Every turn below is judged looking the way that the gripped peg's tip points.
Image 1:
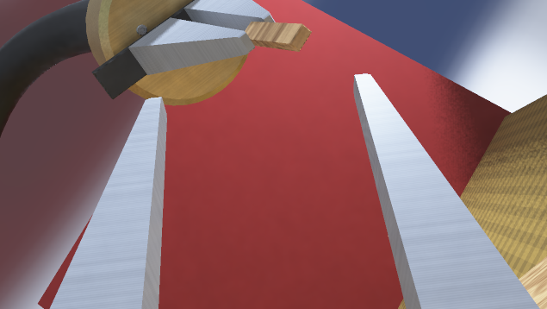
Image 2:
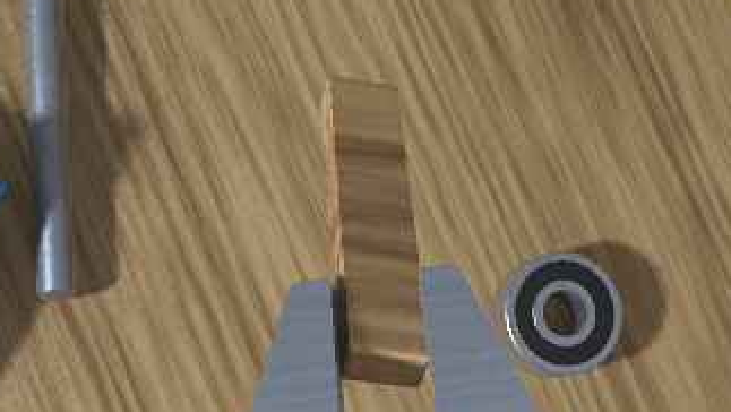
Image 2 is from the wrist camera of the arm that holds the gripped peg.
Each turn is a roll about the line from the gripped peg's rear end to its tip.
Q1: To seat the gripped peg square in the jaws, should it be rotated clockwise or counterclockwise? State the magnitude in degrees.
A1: 20 degrees counterclockwise
